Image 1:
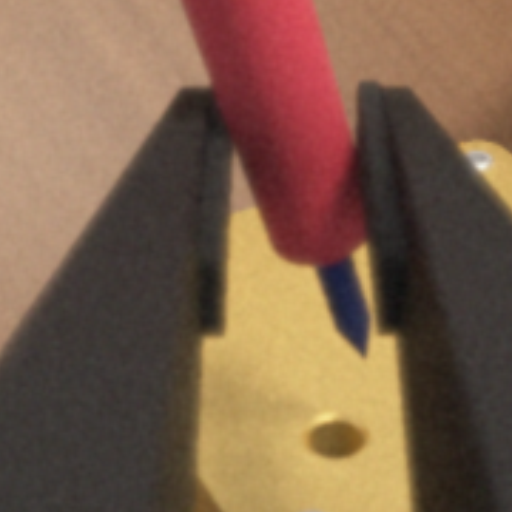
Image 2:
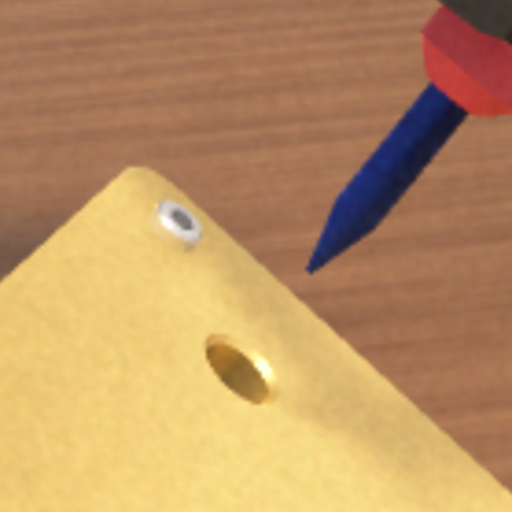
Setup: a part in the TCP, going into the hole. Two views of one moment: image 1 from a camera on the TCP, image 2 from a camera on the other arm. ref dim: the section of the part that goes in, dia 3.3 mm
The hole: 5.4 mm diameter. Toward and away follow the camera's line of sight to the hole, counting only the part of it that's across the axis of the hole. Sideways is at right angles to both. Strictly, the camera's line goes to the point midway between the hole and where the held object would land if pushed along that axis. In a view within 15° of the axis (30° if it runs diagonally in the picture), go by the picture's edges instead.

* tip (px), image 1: (364, 356)
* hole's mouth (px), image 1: (335, 435)
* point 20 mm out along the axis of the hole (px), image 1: (338, 265)
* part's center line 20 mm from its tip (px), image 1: (312, 200)
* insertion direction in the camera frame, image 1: [0.02, 0.93, 0.37]
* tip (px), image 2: (308, 272)
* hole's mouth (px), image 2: (241, 368)
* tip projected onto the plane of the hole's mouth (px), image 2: (218, 368)
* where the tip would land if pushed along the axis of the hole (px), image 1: (361, 435)

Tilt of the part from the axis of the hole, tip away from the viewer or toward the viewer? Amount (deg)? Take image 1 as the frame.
11° away

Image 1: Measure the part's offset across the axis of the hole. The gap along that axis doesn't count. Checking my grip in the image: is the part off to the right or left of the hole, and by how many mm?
Right, 2.4 mm

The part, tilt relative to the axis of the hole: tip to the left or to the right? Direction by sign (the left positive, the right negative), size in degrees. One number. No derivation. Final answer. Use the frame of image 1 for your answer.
-13

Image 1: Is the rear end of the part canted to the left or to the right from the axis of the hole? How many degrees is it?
13° left

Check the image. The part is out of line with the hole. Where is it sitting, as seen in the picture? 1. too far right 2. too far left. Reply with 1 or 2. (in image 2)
2

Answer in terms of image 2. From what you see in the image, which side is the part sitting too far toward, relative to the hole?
The left
